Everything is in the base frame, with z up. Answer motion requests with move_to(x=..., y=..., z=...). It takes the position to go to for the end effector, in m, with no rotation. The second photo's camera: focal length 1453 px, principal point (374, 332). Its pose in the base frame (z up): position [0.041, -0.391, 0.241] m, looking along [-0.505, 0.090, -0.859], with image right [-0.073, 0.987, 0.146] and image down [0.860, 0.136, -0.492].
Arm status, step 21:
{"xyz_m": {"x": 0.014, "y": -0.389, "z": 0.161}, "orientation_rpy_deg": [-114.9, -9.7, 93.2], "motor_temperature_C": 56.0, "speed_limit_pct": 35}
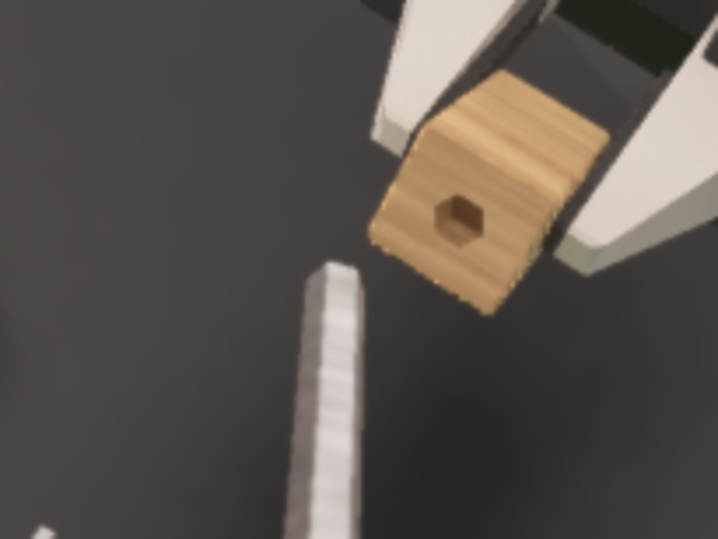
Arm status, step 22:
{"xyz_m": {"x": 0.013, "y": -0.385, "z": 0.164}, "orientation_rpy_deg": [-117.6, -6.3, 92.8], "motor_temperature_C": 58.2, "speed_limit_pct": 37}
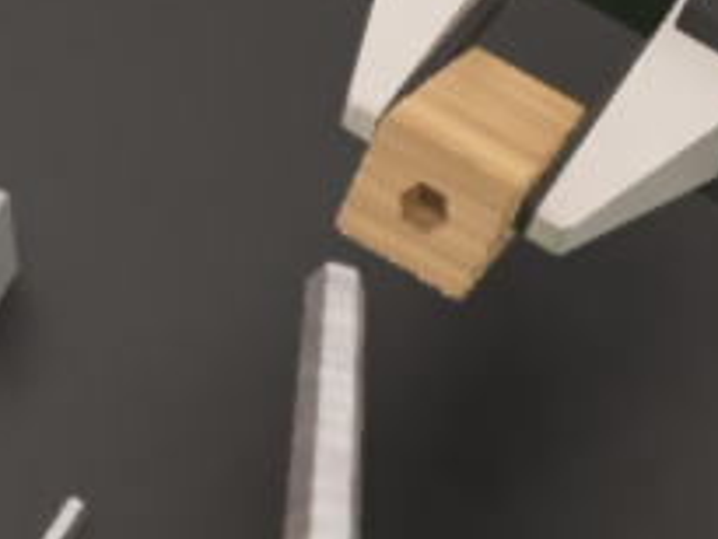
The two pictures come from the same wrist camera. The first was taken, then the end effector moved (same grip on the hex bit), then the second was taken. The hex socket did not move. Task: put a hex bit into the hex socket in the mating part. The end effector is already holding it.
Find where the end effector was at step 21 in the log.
{"x": 0.014, "y": -0.389, "z": 0.161}
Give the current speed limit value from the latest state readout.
37%
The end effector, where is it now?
{"x": 0.013, "y": -0.385, "z": 0.164}
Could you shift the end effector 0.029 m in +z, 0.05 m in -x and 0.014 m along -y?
move_to(x=-0.037, y=-0.399, z=0.193)
